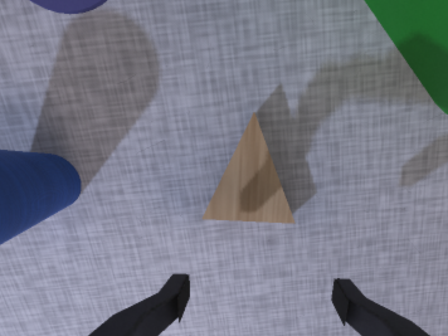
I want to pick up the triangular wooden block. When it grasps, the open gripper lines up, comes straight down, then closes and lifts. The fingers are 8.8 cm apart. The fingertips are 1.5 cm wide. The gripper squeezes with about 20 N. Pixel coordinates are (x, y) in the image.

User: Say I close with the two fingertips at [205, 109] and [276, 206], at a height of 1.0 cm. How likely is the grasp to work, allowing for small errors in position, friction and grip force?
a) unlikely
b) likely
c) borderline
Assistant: a
